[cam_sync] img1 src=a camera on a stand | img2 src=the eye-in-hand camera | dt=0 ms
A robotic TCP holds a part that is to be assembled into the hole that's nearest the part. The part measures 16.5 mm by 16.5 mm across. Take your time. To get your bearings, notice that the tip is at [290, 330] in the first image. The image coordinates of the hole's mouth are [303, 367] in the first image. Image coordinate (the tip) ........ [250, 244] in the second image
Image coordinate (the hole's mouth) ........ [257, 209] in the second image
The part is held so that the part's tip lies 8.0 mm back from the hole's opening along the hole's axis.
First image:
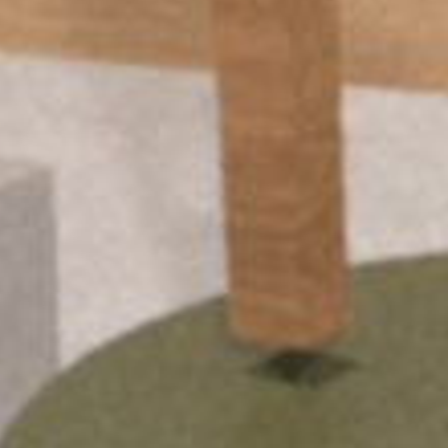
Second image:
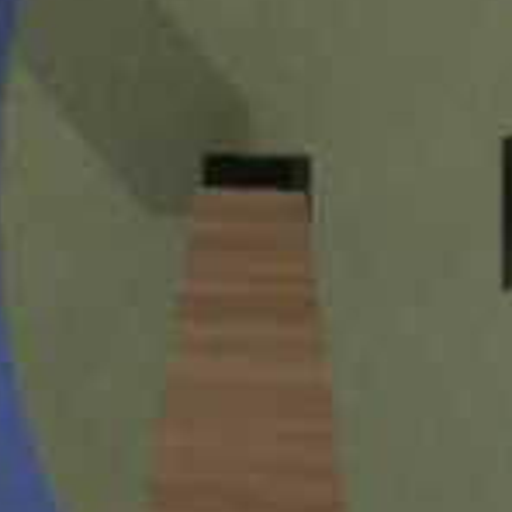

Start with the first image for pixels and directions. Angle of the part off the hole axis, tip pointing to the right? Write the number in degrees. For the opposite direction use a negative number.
2

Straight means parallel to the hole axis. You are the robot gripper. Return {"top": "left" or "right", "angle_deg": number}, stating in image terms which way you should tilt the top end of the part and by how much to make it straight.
{"top": "right", "angle_deg": 2}

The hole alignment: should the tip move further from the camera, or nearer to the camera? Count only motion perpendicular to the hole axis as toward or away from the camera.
Further

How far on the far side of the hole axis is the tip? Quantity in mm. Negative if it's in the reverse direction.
-1.0

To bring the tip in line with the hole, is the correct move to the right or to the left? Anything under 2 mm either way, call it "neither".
Right

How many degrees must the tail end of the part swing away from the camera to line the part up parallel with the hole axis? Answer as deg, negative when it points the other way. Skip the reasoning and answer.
-2
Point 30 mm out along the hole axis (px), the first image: [302, 218]
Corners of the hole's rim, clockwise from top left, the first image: [240, 371], [290, 345], [365, 363], [315, 390]
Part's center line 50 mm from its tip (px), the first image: [278, 74]
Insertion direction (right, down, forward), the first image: [0.05, 0.94, 0.35]
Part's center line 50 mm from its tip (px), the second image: [246, 455]
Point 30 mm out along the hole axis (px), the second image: [268, 301]
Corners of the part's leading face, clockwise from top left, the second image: [195, 187], [305, 191], [305, 302], [195, 297]
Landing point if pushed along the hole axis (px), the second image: [247, 223]
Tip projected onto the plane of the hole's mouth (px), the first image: [290, 369]
